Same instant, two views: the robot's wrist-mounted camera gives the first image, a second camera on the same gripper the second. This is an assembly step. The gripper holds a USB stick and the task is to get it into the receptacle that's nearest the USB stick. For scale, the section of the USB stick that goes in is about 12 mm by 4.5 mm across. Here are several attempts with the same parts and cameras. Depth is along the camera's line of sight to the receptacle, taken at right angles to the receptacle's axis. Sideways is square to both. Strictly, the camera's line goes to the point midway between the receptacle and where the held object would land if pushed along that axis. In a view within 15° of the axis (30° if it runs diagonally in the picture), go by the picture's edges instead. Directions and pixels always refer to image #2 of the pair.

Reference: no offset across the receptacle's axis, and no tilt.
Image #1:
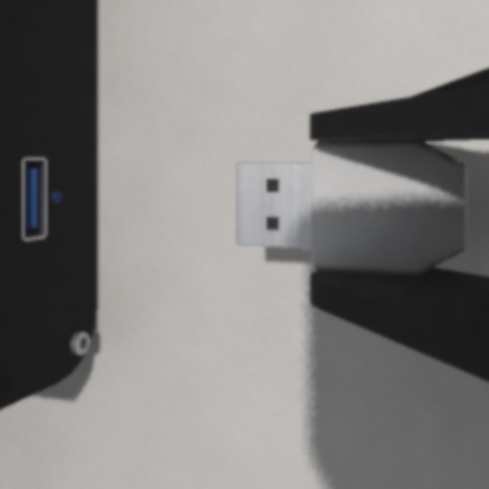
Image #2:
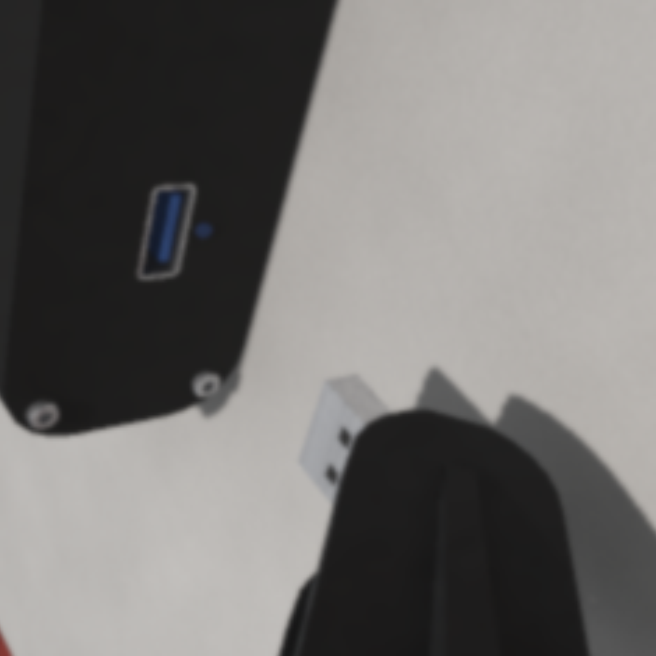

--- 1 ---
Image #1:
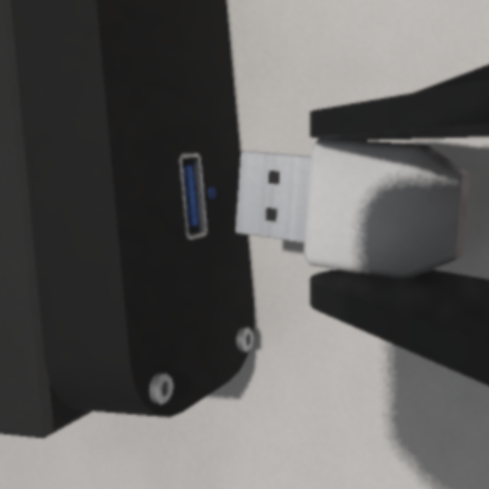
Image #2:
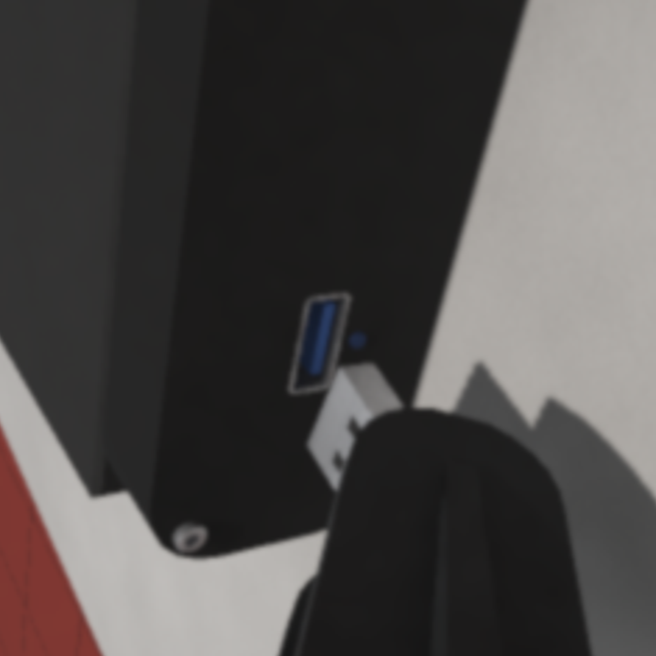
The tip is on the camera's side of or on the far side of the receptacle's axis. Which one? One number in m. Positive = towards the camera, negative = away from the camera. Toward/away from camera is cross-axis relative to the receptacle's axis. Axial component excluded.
0.003

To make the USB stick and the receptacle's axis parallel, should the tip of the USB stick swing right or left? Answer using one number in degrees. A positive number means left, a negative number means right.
6
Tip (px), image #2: (339, 404)
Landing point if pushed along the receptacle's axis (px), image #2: (290, 346)
